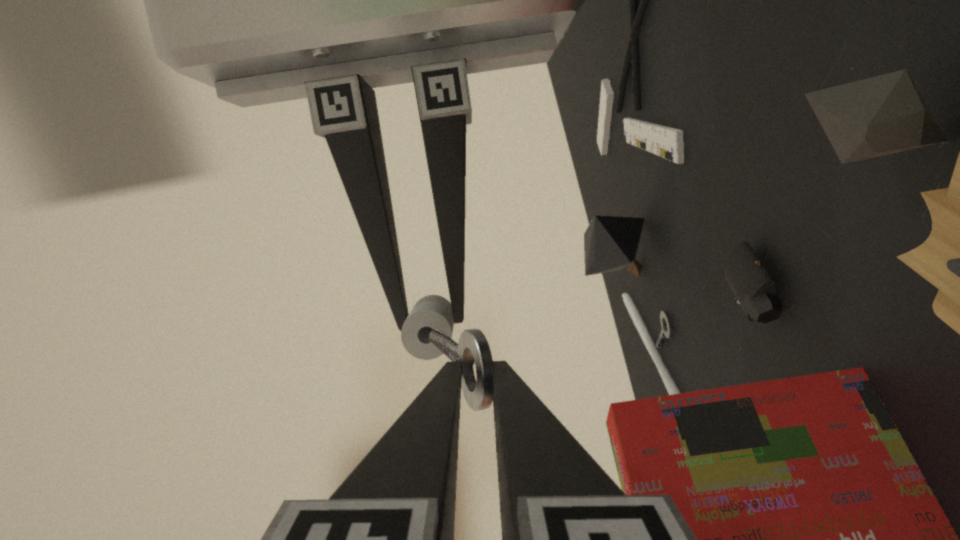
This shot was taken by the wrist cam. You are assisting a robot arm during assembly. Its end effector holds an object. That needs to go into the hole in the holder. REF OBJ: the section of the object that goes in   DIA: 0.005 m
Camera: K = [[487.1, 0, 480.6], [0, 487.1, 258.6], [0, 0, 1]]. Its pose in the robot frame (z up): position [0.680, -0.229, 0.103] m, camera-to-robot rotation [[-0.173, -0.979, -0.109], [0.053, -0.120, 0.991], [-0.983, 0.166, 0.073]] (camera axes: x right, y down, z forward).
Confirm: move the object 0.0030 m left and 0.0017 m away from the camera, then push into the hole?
No. Swing the object's back end 18° left and 8° away from the camera, pivoting on its tip. Then make that move, and slide it straight in.
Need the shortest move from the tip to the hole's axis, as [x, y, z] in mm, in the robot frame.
[-0.1, -0.2, 3.4]
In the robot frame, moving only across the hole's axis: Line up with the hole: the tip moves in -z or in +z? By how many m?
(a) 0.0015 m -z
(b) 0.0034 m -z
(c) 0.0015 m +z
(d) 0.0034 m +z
d
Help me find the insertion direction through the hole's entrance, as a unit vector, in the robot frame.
[0.00, 1.00, 0.07]
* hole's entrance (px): (426, 335)
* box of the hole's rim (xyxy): [417, 326, 435, 343]
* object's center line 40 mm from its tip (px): (477, 371)
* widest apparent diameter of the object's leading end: 15 px
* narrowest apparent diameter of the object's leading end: 14 px
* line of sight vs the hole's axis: 16°
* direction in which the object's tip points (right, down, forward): [-0.34, -0.07, 0.94]
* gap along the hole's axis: 0.0035 m
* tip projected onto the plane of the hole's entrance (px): (436, 333)
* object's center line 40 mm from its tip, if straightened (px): (423, 379)
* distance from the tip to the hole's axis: 0.0035 m
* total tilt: 19°
